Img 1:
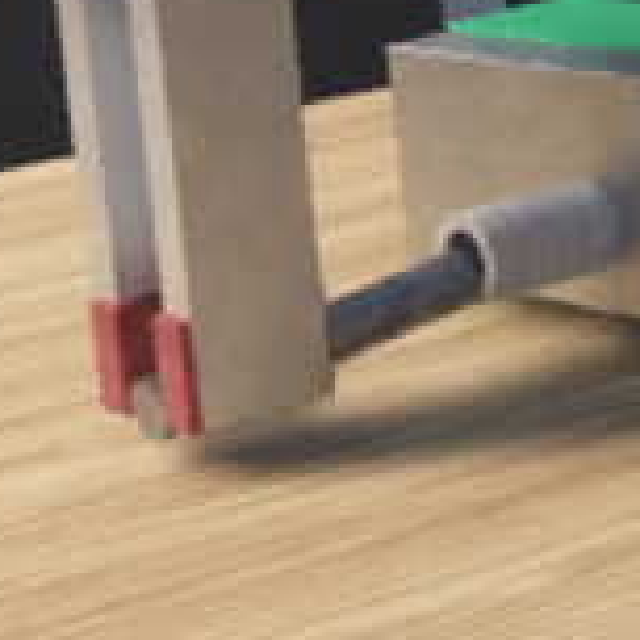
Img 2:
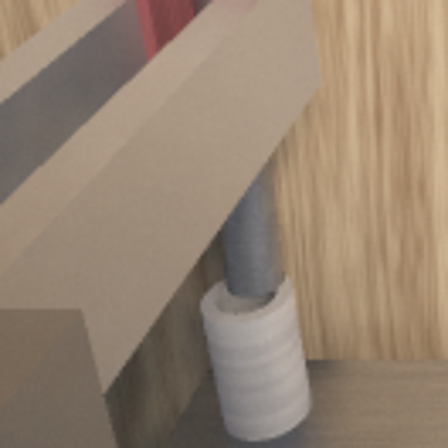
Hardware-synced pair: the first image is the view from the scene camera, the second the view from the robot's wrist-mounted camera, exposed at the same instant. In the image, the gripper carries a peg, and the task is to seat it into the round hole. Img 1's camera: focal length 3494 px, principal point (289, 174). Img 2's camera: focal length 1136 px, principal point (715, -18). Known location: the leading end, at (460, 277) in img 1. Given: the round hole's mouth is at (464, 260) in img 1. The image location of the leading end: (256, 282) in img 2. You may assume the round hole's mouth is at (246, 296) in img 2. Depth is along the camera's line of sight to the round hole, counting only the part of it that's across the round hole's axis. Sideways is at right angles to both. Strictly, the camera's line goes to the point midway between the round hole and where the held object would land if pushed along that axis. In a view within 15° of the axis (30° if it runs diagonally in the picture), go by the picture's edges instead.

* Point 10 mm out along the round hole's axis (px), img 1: (410, 275)
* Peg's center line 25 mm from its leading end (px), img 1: (323, 336)
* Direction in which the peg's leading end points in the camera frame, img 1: [0.79, -0.32, 0.52]
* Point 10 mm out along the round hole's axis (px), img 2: (237, 244)
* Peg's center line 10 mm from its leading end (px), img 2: (249, 227)
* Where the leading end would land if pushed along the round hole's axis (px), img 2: (256, 286)
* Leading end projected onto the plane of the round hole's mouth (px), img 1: (463, 276)
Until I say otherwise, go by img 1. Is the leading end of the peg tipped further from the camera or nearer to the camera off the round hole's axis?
Nearer
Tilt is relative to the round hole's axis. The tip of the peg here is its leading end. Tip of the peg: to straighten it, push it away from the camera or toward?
Away
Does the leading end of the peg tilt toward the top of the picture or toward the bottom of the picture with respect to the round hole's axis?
Up
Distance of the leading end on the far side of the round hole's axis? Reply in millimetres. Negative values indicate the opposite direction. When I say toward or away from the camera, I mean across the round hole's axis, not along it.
1.3
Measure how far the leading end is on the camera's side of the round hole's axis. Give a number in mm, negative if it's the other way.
-1.3
